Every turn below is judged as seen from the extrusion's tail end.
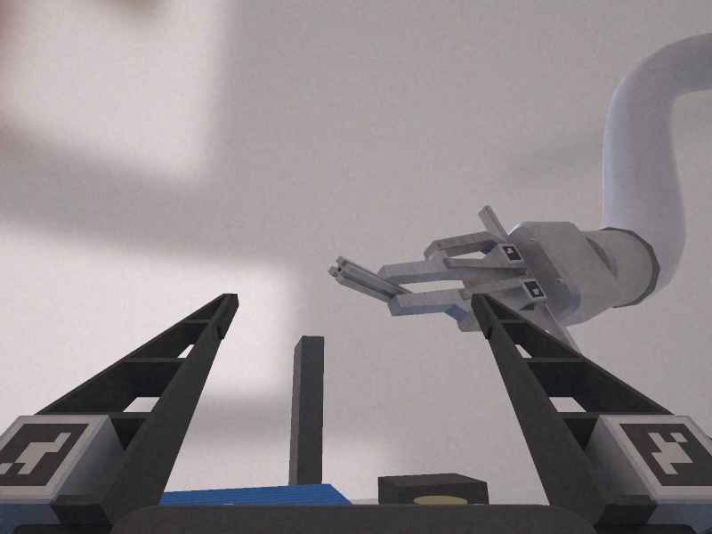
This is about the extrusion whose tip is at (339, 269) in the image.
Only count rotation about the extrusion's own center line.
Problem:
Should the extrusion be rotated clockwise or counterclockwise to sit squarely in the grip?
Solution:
counterclockwise
